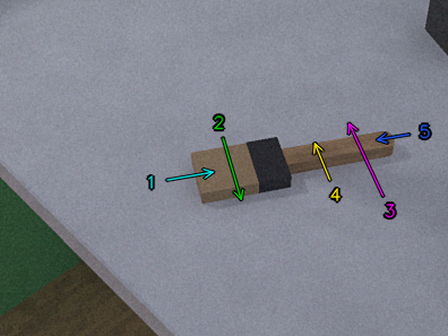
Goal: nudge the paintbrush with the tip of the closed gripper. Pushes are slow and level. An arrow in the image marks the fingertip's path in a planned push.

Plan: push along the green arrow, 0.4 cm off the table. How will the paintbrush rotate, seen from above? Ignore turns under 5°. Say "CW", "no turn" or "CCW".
CCW
